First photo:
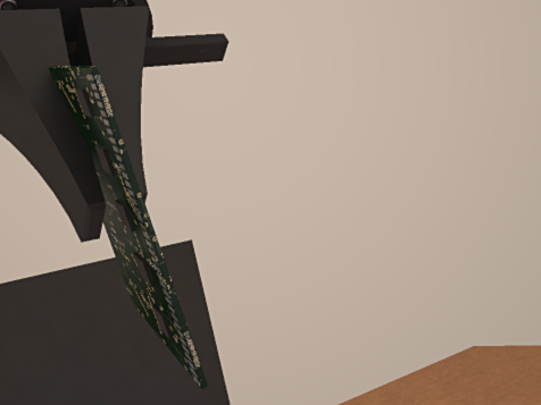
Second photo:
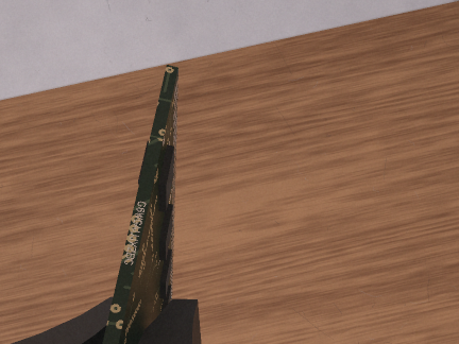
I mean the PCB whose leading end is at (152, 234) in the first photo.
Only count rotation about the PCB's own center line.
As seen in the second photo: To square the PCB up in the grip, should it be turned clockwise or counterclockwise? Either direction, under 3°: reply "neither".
Counterclockwise
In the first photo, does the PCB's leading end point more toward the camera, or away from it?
Toward
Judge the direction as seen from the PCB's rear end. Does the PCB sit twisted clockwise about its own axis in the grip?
Yes
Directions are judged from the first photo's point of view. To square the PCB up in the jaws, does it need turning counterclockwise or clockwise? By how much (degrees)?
Clockwise, 15°
